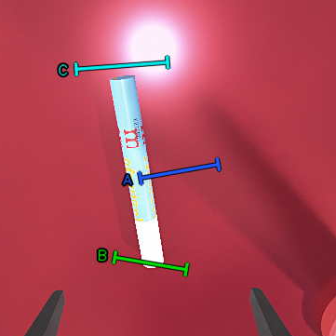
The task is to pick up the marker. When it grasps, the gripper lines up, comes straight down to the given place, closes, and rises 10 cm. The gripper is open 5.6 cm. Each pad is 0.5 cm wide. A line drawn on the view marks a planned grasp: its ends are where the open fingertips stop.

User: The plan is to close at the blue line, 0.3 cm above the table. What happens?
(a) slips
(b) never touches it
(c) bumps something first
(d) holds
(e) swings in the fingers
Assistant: c
